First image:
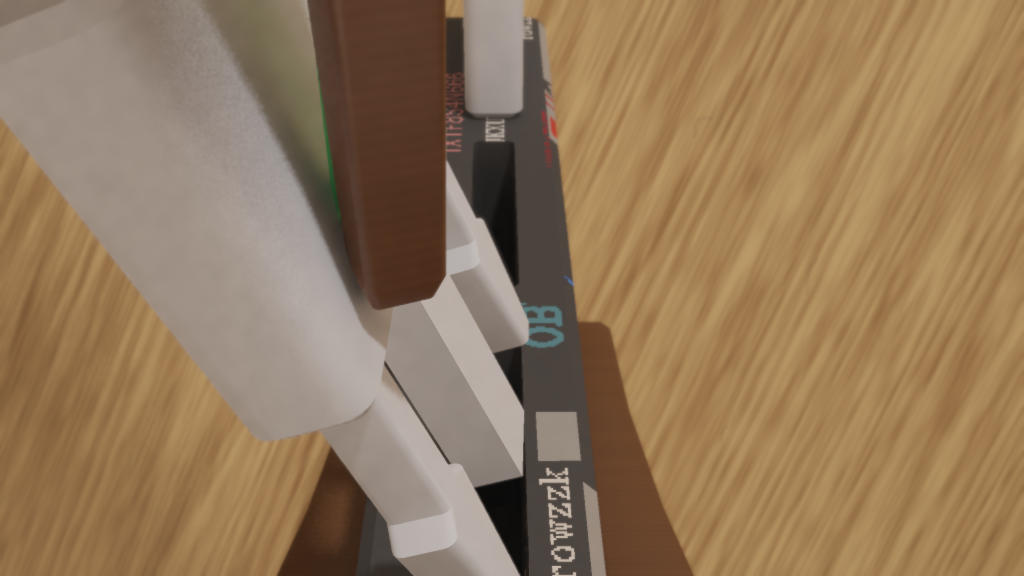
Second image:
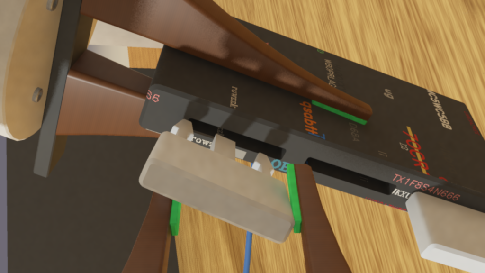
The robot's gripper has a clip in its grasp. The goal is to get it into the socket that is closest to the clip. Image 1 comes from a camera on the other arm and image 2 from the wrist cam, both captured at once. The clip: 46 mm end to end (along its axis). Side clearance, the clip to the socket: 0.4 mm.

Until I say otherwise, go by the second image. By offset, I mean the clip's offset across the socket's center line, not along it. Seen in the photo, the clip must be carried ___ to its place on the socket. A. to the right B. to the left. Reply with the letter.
A
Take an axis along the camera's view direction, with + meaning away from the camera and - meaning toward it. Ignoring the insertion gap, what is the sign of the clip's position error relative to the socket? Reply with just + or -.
-
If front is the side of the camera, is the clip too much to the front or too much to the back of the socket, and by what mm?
Too much to the front, 0.7 mm.
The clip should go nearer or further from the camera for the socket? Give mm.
Further, 0.7 mm.
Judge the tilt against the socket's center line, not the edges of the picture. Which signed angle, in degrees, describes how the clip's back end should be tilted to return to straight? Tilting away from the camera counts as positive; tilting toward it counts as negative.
+22°
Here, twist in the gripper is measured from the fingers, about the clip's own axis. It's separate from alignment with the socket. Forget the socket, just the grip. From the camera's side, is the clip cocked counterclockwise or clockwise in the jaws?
clockwise
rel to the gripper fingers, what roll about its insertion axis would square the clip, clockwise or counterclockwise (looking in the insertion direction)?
counterclockwise
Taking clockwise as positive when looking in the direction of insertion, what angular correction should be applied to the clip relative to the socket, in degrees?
-4°
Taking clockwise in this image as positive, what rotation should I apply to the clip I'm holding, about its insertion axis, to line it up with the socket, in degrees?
-4°
